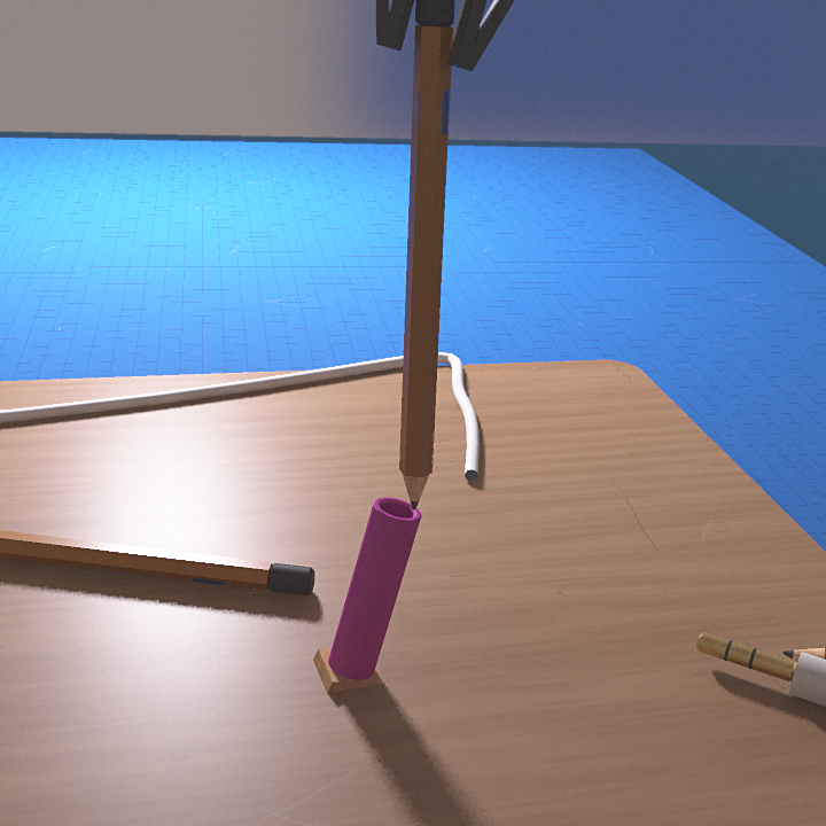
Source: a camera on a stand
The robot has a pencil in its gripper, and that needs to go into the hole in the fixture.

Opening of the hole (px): [397, 508]
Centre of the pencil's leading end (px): [414, 508]
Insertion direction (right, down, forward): [-0.26, 0.91, 0.33]
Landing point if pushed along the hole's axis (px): [411, 517]
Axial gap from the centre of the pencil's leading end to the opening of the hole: 2.7 mm
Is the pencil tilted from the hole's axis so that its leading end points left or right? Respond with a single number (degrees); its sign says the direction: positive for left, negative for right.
-13
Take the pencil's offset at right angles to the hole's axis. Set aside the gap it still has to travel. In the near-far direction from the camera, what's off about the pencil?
It's too near the camera.
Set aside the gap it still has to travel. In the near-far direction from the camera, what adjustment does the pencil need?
Move it farther from the camera.
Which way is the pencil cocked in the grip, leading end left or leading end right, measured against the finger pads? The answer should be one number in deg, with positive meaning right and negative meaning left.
13
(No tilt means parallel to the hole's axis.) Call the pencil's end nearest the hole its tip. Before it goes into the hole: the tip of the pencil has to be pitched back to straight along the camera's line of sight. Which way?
Toward the lens
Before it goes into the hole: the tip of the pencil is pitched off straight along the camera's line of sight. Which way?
Away from the lens
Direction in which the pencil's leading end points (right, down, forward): [-0.04, 0.94, 0.35]
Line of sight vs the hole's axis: 66 deg
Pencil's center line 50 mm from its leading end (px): [421, 339]
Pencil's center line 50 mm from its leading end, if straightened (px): [463, 345]
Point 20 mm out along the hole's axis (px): [416, 445]
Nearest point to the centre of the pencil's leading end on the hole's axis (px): [400, 500]
